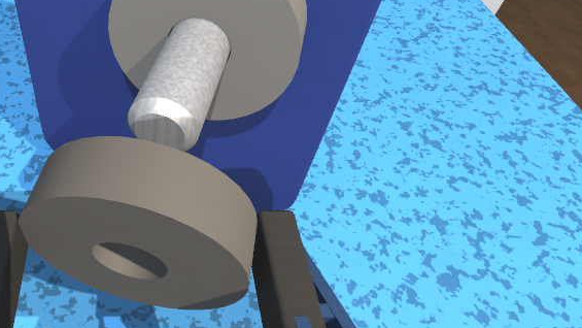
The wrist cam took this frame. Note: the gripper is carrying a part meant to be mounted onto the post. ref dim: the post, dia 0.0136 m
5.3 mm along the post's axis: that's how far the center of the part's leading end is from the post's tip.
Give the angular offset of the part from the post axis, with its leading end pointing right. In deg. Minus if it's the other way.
-5
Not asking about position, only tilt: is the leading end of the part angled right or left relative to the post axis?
Left
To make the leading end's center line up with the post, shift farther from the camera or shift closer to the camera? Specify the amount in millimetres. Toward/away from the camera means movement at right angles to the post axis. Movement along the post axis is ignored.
Closer, 14.7 mm
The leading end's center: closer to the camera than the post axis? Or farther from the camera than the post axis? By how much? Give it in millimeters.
Farther, 14.7 mm
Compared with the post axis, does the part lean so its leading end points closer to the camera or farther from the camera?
Closer
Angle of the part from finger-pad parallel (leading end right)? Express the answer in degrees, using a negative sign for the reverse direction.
+15
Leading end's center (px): (146, 205)
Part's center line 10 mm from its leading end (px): (132, 251)
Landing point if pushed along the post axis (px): (154, 185)
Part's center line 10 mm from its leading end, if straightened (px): (128, 247)
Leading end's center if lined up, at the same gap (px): (149, 154)
